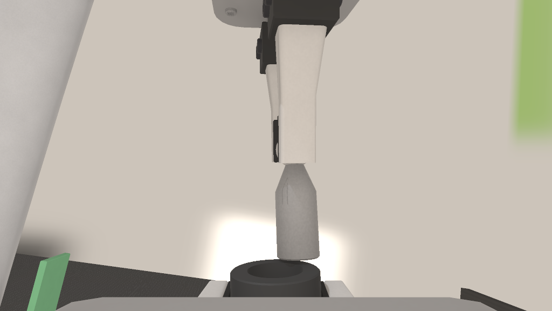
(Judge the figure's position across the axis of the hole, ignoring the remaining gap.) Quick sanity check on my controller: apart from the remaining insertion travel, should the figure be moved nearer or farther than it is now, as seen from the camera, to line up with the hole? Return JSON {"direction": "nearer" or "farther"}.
{"direction": "nearer"}

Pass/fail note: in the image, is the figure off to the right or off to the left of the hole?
Off to the right

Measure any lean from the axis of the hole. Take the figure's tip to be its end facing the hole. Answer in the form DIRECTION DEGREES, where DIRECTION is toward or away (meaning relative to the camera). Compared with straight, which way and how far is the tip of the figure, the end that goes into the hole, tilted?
toward 4.8
